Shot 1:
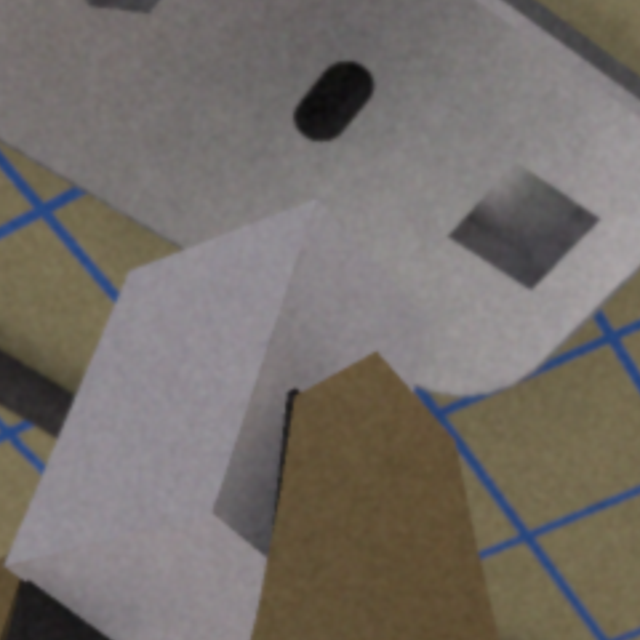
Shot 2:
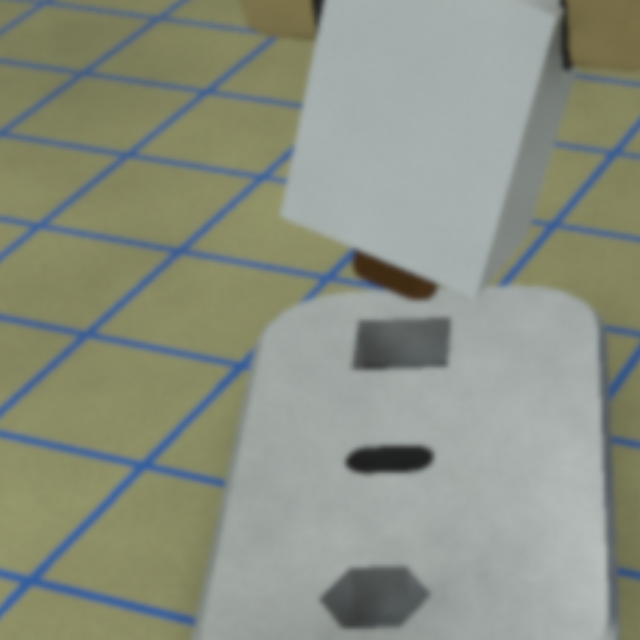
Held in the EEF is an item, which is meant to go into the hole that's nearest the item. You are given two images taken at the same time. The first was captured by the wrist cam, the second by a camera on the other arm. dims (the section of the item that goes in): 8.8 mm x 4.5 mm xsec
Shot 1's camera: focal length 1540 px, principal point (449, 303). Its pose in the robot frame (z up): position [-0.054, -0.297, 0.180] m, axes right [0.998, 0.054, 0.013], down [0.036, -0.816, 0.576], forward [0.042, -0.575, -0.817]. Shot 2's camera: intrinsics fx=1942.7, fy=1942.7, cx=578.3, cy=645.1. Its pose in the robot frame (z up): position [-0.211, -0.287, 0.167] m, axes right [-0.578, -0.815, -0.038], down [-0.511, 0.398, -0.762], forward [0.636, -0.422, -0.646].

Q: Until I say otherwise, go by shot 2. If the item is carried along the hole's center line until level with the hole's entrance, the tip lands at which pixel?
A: (413, 461)

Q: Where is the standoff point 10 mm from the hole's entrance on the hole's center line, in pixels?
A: (379, 378)

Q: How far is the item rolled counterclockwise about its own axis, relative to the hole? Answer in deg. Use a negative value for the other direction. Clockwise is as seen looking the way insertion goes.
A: -19

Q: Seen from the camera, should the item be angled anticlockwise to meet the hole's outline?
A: Yes

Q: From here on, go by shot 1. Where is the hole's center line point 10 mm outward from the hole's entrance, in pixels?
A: (328, 155)

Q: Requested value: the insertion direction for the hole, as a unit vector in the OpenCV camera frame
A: [-0.01, -0.58, 0.82]

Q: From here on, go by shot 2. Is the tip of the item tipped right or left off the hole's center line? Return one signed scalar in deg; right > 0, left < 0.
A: -18

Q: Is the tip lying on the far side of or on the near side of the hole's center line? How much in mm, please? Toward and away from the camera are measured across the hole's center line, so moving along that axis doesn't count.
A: near side, 1 mm

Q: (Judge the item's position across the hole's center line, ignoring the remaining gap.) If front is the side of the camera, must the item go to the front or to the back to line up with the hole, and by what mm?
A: To the back, 1 mm.

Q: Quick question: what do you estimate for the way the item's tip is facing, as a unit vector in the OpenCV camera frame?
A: [-0.27, 0.73, 0.62]

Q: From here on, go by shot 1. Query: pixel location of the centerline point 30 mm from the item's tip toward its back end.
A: (193, 549)

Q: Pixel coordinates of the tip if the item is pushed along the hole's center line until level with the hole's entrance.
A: (312, 117)

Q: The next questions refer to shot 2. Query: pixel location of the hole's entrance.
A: (389, 459)

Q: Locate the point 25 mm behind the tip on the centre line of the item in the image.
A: (453, 43)

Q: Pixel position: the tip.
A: (393, 280)

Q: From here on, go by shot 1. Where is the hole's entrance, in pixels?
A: (333, 102)

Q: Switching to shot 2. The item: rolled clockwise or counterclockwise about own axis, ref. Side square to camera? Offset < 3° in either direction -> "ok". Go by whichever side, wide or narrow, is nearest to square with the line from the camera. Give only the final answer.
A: clockwise

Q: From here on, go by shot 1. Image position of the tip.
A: (296, 241)

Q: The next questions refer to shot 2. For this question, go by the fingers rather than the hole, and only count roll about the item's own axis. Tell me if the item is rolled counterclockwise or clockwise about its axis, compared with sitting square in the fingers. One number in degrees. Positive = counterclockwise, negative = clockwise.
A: 1

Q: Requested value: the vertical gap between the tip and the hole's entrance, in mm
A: 21 mm

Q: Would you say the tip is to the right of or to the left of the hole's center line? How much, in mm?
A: right, 2 mm
